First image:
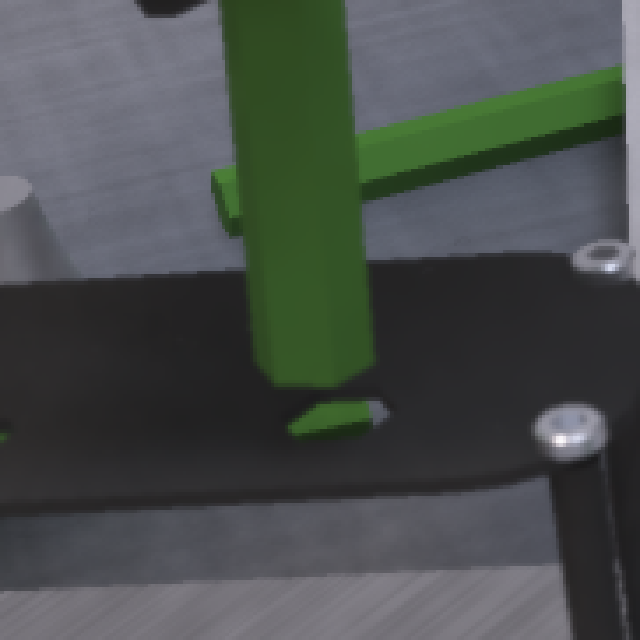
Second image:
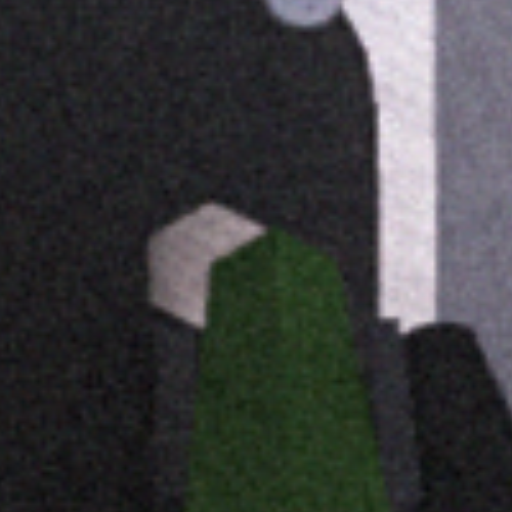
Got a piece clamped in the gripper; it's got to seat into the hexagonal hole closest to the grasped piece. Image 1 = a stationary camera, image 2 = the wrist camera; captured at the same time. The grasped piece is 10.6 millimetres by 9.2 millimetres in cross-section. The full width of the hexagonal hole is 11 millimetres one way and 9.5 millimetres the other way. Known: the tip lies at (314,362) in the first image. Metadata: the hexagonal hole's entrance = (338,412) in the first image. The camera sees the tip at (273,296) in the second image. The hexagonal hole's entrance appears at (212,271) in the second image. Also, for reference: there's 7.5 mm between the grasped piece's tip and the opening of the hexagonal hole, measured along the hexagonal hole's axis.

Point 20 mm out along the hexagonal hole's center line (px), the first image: (300,212)
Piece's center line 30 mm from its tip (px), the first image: (284,35)
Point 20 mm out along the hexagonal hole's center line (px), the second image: (221,345)
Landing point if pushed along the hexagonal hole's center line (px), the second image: (268,270)
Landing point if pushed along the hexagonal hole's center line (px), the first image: (328,436)
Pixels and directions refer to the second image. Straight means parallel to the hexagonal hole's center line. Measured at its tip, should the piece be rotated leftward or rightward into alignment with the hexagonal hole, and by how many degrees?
Leftward, 2°
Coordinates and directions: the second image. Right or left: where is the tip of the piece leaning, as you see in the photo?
right
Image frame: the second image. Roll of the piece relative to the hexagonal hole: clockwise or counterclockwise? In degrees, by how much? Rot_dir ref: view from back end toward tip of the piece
0 deg
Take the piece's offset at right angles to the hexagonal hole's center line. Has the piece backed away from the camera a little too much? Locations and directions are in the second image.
Yes
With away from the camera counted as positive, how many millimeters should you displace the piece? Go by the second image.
-1 mm
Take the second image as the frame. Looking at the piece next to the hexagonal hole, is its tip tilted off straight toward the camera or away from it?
Its tip is tilted off away from the camera.
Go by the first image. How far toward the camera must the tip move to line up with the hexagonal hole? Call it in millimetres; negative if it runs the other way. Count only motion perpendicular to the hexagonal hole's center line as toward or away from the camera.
-4
